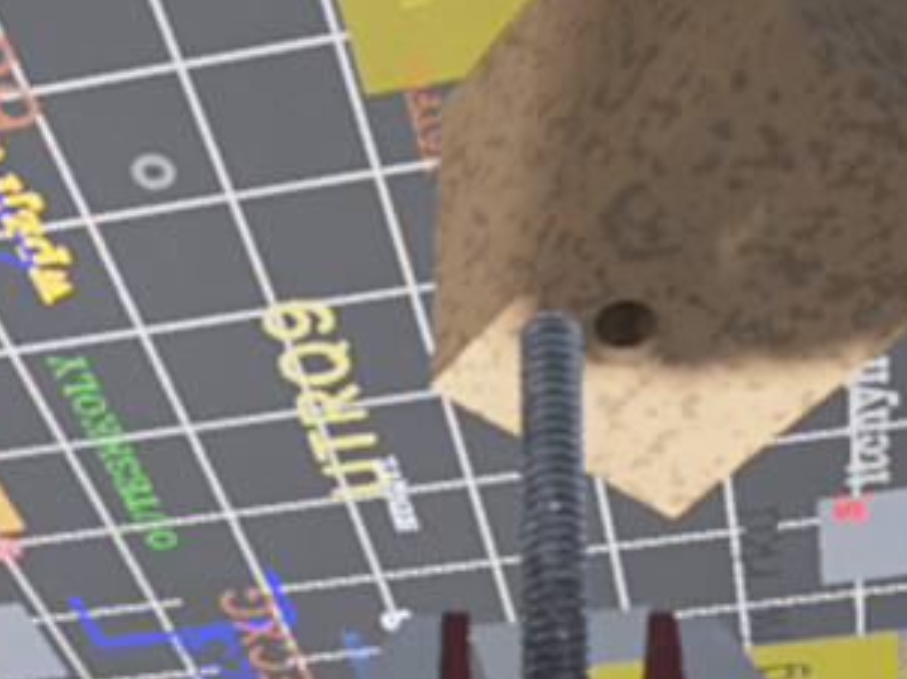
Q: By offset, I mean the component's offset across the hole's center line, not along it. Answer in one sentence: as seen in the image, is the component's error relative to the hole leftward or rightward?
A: Its error is leftward.
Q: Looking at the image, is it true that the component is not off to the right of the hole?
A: Yes
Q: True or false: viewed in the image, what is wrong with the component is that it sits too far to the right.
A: False
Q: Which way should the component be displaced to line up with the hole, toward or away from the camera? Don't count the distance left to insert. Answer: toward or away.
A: away
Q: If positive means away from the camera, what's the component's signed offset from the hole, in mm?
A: -8.0 mm
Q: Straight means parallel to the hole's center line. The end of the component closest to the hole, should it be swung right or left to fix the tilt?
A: It should be swung left.
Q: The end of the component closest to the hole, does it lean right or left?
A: It leans right.
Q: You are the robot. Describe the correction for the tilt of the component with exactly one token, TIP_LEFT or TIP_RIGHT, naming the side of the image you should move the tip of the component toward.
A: TIP_LEFT
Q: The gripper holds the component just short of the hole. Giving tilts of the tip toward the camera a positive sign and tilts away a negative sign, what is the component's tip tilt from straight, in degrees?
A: +16°
